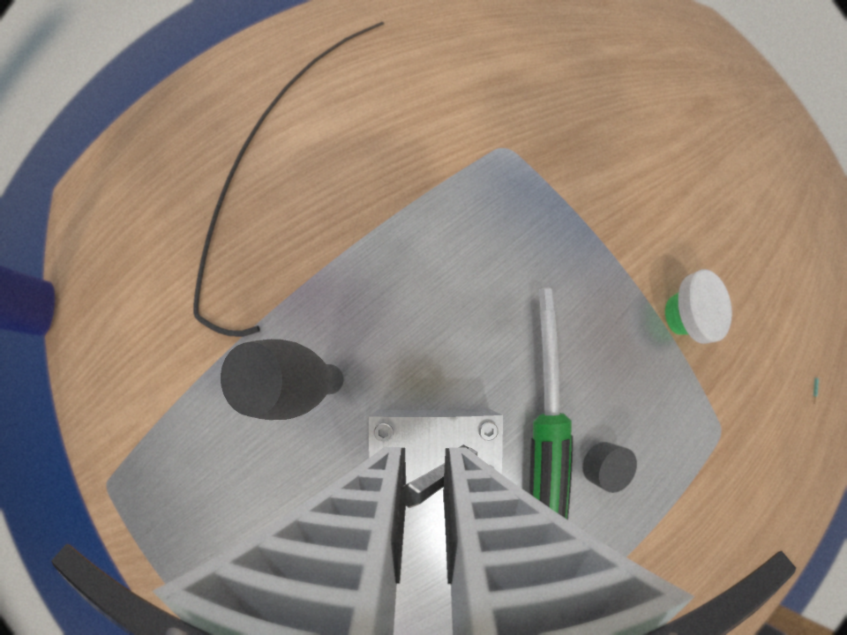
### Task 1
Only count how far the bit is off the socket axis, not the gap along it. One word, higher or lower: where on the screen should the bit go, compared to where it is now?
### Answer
lower
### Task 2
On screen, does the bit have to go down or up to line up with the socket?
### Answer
Down
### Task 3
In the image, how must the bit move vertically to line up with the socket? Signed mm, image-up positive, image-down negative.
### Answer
-3.4 mm
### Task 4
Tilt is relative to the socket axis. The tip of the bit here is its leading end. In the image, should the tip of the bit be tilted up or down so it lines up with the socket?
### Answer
up
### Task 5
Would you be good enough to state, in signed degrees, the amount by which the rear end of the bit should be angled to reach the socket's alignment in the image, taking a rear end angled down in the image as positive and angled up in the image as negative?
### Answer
+3°
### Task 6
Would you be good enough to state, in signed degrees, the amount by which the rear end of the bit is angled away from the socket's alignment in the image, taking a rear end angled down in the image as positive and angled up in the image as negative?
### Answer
-3°
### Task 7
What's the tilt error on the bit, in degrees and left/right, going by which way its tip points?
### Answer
24° right
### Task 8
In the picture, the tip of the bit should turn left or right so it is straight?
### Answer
left
